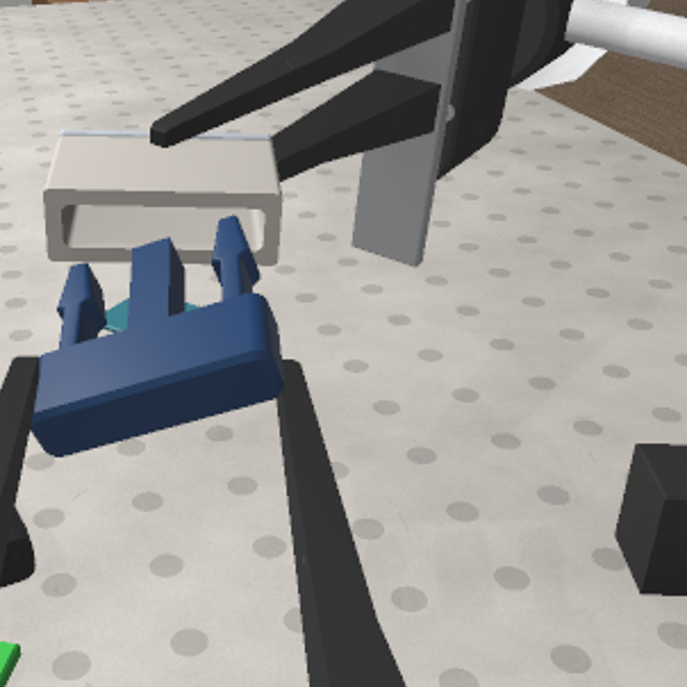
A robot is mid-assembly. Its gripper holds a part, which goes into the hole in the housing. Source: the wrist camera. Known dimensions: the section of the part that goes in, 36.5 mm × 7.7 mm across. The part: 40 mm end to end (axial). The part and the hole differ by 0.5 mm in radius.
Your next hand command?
Swing the part's back end 7° toward the viewer, pivoting on its leading end. Turn it 22° clockwise, as seen from its back end. Shift the part 0.6 mm to the right and 3.5 mm toward the viewer. Then slide it straight in.
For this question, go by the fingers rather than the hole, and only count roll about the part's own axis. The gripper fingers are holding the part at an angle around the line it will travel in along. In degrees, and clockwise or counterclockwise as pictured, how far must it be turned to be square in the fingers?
22 degrees, clockwise
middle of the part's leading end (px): [159, 257]
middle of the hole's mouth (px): [163, 228]
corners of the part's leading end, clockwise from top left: [68, 266], [236, 214], [250, 247], [86, 297]
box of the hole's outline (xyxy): [60, 204, 265, 251]
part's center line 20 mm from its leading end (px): [156, 326]
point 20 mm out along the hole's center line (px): [161, 281]
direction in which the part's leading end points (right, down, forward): [-0.03, -0.67, 0.74]
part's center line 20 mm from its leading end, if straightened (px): [156, 313]
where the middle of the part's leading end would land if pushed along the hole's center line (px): [159, 245]
